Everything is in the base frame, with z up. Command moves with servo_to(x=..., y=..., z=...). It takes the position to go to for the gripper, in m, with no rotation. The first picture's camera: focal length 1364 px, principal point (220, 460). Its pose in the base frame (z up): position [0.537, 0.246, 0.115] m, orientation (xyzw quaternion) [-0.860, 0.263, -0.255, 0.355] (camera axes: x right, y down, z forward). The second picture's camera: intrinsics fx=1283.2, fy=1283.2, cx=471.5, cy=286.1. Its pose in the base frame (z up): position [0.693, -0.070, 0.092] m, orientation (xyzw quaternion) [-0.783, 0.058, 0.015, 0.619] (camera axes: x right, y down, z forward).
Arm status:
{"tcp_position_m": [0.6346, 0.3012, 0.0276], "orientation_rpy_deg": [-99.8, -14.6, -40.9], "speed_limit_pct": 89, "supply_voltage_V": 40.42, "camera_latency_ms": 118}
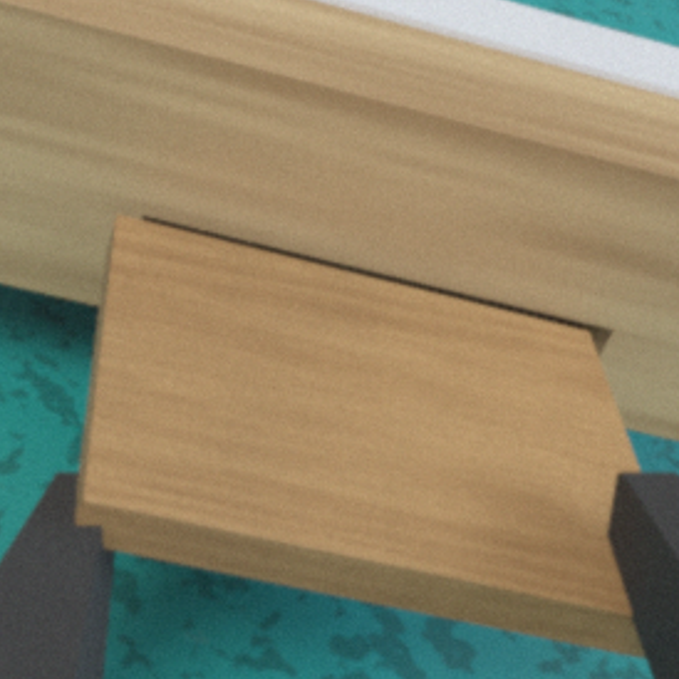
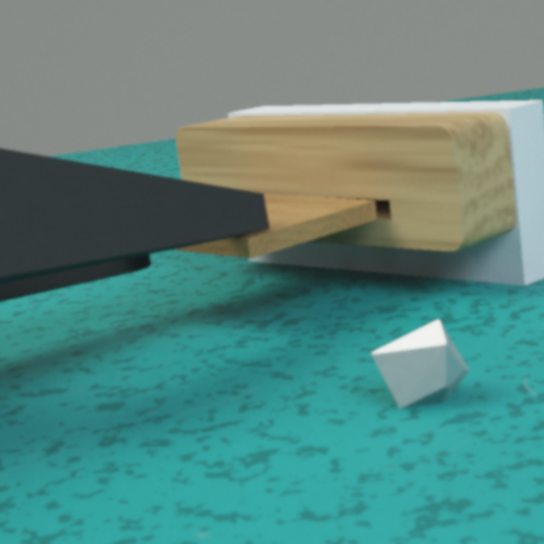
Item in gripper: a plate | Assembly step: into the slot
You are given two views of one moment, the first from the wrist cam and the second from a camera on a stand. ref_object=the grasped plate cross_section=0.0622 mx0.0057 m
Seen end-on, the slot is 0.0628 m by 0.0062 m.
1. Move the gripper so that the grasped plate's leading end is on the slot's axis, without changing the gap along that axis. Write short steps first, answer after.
Now at [0.6346, 0.3012, 0.0276]
Move by [0.0027, -0.0025, -0.0011]
x: 0.6346 + 0.0027 = 0.6373
y: 0.3012 - 0.0025 = 0.2987
z: 0.0276 - 0.0011 = 0.0265
Answer: servo_to(x=0.6373, y=0.2987, z=0.0265)

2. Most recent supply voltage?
40.42 V
